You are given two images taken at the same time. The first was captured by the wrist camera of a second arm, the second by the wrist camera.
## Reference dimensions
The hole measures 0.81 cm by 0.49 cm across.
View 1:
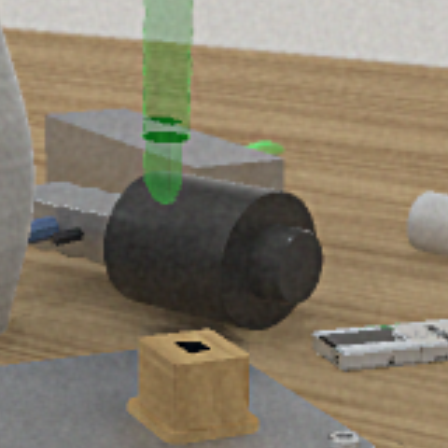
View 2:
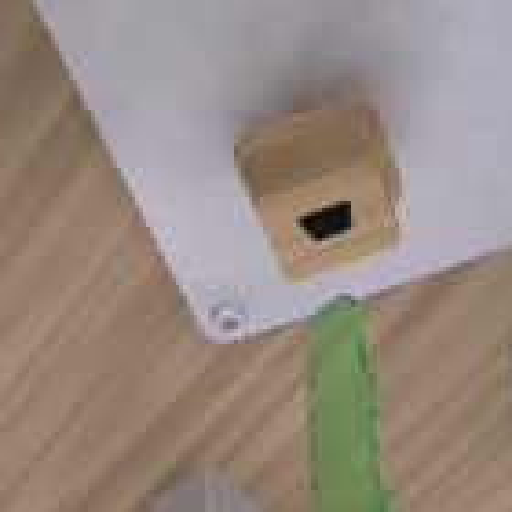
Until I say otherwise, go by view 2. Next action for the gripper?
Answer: Swing the held fitting's tail end 4° right, pivoting on its tip. Turn it 16° clockwise, as seen from its tail end. Shift the held fitting 0.8 mm right and 5.9 mm farther from the camera. Then guide it straight in.
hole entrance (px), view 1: (193, 346)
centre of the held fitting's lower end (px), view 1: (164, 201)
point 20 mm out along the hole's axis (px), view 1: (194, 240)
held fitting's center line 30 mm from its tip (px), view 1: (168, 29)
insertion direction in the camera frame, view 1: [-0.01, 0.93, 0.38]
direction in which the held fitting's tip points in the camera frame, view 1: [-0.02, 0.90, 0.44]
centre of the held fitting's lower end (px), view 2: (337, 305)
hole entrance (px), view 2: (328, 222)
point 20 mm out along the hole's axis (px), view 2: (343, 305)
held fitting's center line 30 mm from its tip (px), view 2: (345, 464)
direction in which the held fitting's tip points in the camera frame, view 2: [-0.01, -0.76, 0.65]
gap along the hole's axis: 27.6 mm
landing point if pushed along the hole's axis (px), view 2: (316, 188)
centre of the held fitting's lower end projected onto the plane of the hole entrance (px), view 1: (163, 349)
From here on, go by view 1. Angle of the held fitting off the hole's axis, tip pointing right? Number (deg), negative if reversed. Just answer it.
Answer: -1
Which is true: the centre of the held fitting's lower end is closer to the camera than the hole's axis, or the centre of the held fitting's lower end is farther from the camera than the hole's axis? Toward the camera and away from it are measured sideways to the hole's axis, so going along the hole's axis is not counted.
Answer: closer
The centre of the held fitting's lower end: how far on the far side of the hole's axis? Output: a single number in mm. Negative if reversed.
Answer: -2.2
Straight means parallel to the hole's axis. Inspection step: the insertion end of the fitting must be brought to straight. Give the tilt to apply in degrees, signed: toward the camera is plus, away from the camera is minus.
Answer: 4°
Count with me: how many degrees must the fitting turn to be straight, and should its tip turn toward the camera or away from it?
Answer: 4 degrees, toward the camera.
